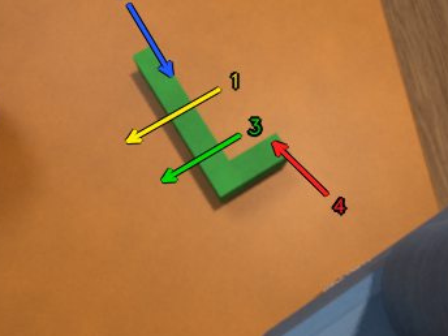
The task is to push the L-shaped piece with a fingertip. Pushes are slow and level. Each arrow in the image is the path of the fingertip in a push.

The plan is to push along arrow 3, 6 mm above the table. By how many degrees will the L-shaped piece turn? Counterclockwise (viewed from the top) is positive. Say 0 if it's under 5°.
-38
